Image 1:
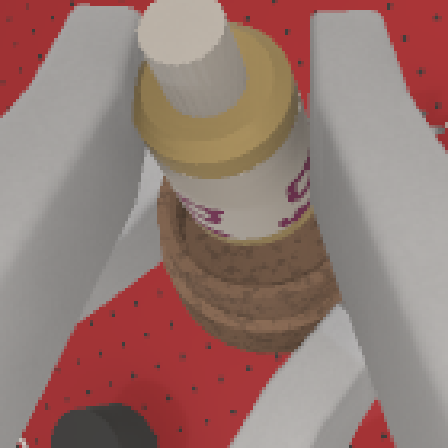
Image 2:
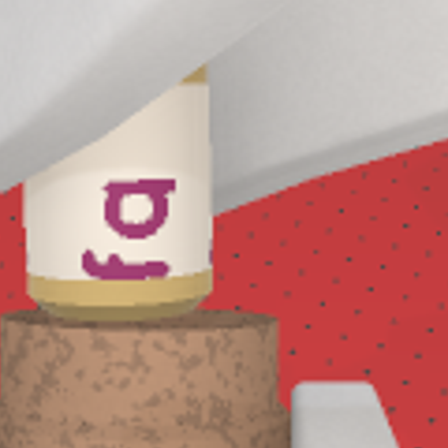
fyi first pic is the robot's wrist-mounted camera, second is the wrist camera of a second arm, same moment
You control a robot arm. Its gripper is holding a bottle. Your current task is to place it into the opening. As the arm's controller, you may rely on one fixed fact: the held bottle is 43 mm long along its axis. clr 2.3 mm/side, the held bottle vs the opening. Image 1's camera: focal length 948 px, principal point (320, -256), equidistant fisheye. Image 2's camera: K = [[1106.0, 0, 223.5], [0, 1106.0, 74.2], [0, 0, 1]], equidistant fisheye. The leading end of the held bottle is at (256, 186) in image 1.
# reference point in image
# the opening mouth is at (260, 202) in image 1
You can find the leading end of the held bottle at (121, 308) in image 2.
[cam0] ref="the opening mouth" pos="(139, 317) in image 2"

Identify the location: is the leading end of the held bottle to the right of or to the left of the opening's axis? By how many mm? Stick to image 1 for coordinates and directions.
left, 0.1 mm

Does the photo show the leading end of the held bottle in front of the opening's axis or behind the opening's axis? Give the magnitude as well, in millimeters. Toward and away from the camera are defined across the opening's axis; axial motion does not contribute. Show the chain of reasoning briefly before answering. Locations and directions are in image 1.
Image 1: leading end at (256, 186), opening at (260, 202)
Image 2: leading end at (121, 308), opening at (139, 317)
Let g be the gap along the axis, d the offset away from image 1's camera, and s the offset to the right in image 1
s ≈ -0.1 mm
In image 1 it looks 2.5 mm out along the axis: 0.45 g + 0.89 d = 2.5
In image 2 it looks 1.0 mm out along the axis: 1.0 g + 0.05 d + 0.07 s = 1.0
Solving: g = 0.9 mm, d = 2.4 mm
Answer: behind, 2.4 mm

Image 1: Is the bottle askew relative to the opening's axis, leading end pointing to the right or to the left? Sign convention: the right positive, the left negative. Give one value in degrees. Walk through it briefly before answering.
Leading end at (256, 186)
30 mm back along its center line: (207, 85)
If it were straight, that would be at (230, 76)
The difference has a component of 24.2 px to the left
At about 8.19 px/mm, that's 24.2 / 8.19 = 3.0 mm
Its rear end leans asin(3.0 / 30) = 6° that way, so its leading end points to the right
Answer: 6

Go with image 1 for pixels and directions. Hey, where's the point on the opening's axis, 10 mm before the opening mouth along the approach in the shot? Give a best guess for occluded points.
(253, 171)

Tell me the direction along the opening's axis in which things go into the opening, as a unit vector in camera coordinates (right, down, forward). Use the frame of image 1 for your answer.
[0.05, 0.81, 0.59]

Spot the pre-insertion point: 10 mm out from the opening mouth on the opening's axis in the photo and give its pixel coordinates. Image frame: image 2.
(139, 227)

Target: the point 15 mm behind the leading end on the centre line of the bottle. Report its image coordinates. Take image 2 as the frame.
(117, 174)

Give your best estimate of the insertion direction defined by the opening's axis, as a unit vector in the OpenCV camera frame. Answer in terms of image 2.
[-0.01, 0.99, -0.13]

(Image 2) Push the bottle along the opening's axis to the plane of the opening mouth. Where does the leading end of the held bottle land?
(121, 316)

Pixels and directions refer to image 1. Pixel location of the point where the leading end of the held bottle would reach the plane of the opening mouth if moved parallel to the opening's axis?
(256, 189)
